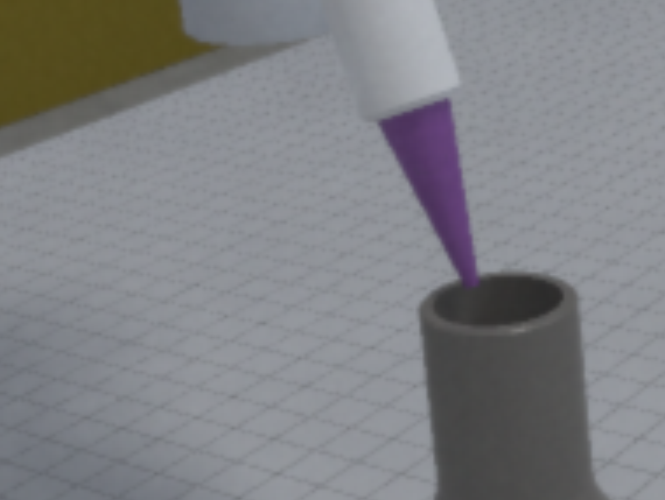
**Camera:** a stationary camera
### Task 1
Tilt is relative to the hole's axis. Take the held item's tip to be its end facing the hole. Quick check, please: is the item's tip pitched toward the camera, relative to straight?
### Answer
Yes

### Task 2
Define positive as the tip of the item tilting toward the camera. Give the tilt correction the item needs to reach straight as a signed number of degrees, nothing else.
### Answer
-15

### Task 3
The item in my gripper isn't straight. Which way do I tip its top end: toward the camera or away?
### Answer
Toward the camera.

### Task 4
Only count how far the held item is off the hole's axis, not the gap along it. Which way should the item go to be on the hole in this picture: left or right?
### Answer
right

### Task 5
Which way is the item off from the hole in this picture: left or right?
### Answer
left

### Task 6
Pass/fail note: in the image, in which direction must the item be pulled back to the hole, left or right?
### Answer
Right

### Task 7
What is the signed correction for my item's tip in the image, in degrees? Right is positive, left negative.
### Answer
-13°

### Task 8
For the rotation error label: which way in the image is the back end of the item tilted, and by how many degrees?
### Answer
Left, 13°

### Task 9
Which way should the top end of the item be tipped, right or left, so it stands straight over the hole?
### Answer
It should be tipped right.

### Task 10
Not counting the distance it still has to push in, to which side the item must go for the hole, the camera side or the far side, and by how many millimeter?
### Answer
To the camera side, 2 mm.

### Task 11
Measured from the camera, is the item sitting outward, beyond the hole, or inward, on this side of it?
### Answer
Outward

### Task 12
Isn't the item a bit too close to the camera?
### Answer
No
